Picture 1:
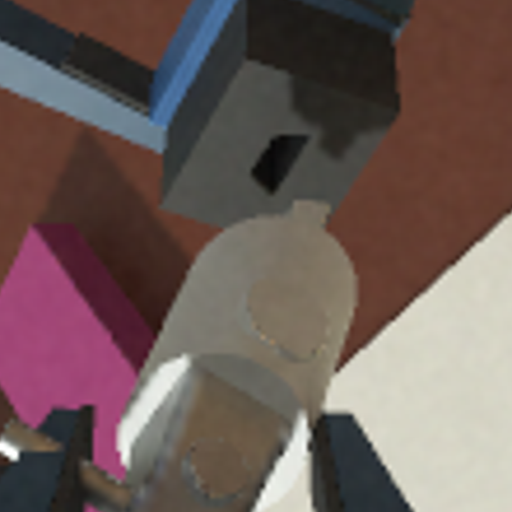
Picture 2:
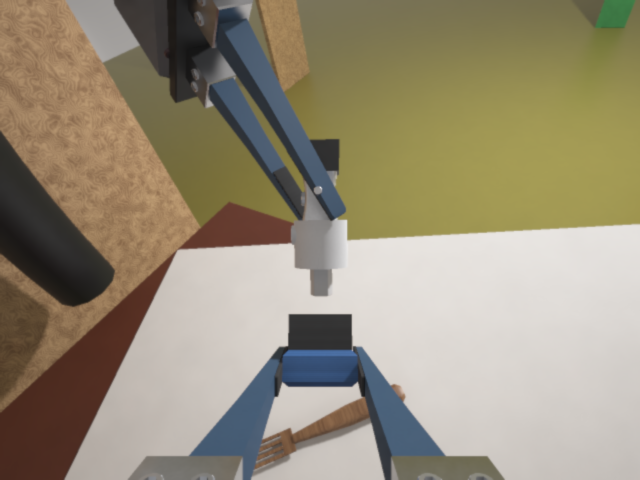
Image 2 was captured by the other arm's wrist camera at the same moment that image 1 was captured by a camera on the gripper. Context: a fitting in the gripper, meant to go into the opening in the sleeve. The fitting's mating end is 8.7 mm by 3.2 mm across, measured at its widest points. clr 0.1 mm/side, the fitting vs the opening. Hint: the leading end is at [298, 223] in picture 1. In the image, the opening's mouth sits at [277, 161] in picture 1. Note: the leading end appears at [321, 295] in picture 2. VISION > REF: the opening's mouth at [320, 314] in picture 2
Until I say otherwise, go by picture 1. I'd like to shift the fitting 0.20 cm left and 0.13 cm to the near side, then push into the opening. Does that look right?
Not yet. Swing the fitting's rear end 15° right and 8° to the far side, pivoting on its leading end. Roll it 2° counterclockwise, as seen from its rear end. Then make that move, and push it straight in.
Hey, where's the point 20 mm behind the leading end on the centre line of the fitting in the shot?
[242, 363]
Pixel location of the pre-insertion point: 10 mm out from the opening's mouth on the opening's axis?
[277, 234]
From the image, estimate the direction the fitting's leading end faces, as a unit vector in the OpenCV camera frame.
[0.27, -0.44, 0.86]
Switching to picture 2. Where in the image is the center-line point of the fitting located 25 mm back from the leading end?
[320, 231]
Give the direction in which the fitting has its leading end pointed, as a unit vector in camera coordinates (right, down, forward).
[0.01, 1.00, 0.04]
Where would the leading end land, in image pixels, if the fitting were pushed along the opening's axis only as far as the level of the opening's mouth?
[321, 315]
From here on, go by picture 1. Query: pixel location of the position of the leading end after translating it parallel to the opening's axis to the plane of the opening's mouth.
[297, 170]
